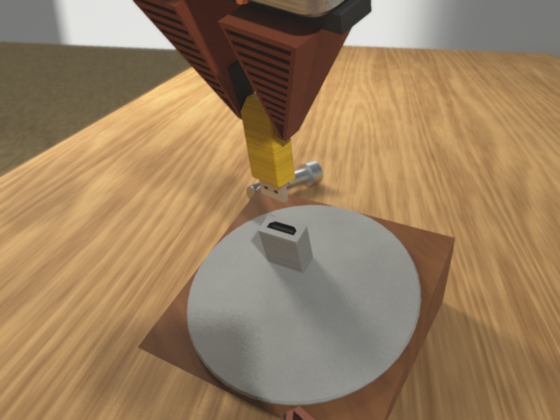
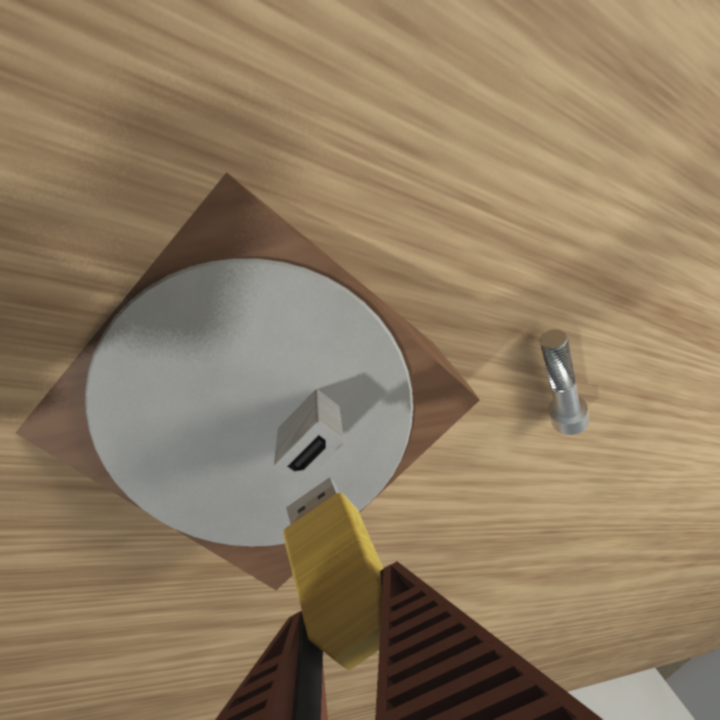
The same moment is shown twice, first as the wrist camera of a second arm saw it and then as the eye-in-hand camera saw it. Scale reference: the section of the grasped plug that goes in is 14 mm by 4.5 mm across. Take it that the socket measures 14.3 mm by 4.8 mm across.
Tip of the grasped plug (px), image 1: (276, 196)
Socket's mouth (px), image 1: (282, 227)
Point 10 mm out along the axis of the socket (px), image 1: (278, 212)
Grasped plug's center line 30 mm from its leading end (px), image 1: (266, 131)
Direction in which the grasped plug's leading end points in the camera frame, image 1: [0.12, 0.84, 0.53]
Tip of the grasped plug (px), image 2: (312, 496)
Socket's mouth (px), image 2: (308, 455)
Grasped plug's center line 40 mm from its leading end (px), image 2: (357, 629)
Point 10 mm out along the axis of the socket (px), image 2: (308, 474)
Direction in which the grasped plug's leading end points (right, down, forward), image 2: [-0.30, -0.45, 0.84]
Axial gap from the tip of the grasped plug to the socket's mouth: 19 mm
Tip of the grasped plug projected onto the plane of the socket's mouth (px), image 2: (311, 457)
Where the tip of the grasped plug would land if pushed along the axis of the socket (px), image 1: (283, 225)

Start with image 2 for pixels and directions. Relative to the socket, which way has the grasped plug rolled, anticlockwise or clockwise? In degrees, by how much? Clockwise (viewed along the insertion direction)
Clockwise, 15.0°

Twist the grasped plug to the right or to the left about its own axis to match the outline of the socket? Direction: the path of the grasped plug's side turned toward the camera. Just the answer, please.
Left

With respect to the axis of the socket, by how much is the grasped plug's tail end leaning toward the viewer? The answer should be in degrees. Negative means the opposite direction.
-5.6

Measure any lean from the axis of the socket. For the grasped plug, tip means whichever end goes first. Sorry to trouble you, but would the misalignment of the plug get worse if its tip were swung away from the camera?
No

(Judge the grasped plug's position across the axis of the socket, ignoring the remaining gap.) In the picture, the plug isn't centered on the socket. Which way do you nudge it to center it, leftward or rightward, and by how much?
Leftward, 1 mm

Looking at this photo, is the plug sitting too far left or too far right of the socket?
It's sitting too far right.

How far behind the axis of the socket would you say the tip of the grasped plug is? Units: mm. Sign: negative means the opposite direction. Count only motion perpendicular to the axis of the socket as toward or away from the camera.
1

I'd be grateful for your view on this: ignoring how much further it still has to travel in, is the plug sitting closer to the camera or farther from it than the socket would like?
farther

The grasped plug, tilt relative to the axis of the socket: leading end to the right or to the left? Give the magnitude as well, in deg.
Left, 12.4°
